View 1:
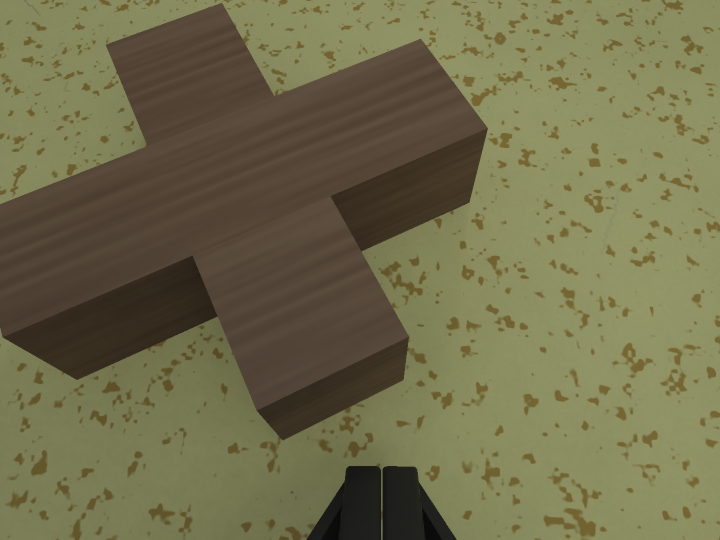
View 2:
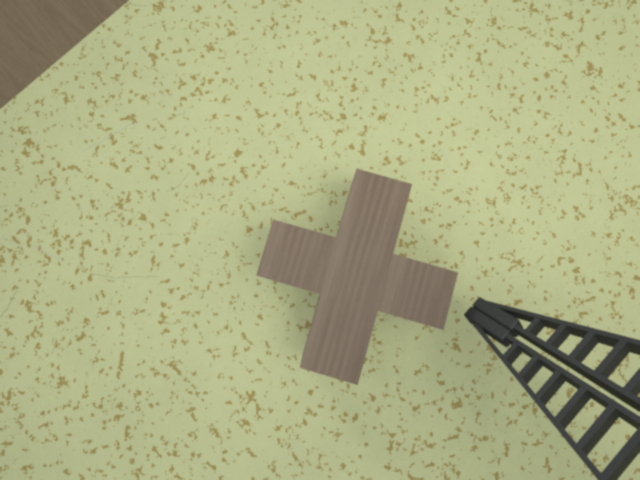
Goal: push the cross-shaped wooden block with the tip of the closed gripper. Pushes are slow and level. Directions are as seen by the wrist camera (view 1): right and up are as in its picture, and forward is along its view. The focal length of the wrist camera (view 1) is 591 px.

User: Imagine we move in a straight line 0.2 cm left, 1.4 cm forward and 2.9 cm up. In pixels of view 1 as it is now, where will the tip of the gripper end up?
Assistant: (366, 315)

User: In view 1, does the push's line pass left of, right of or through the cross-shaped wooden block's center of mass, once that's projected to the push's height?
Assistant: Right of it

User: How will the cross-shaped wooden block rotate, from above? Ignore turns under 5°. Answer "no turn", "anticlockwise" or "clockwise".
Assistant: anticlockwise
